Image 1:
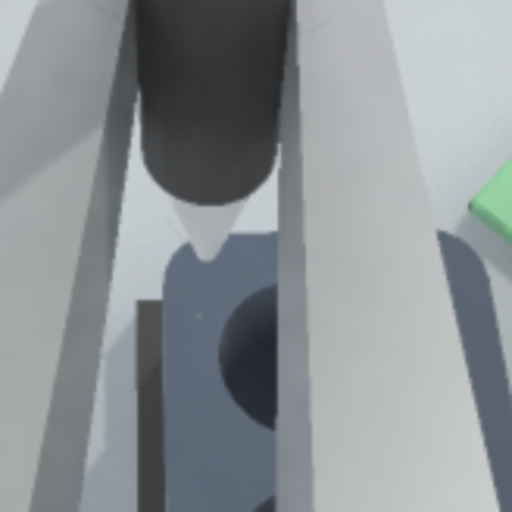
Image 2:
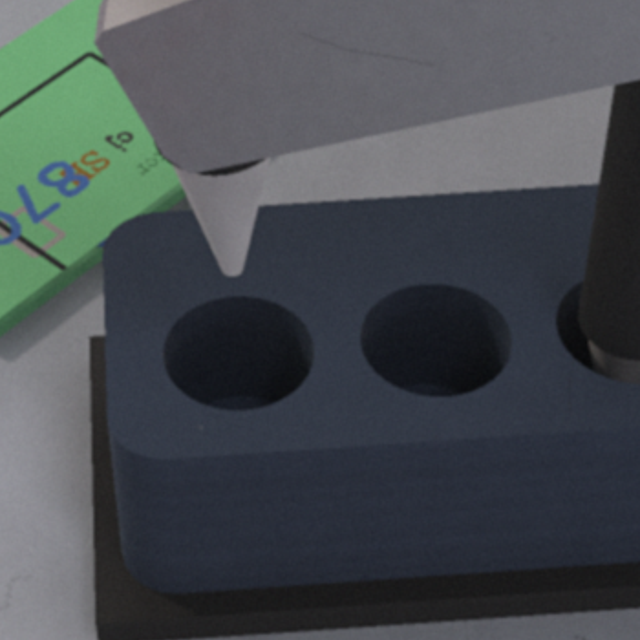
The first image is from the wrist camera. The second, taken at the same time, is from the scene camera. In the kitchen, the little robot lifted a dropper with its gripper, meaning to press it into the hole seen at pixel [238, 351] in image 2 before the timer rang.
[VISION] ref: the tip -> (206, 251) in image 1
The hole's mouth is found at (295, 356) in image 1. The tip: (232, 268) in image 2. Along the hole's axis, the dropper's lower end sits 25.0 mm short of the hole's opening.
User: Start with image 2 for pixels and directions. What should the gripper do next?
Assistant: Swing the dropper's top 3° right, pivoting on its tip. Move the dropper 11 mm away from the camera. Then slide it straight in.
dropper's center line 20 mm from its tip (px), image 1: (209, 141)
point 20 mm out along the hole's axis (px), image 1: (308, 279)
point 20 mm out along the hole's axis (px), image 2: (234, 229)
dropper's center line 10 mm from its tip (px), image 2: (225, 199)
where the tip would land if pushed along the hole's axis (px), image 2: (237, 424)
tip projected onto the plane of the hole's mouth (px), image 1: (201, 351)
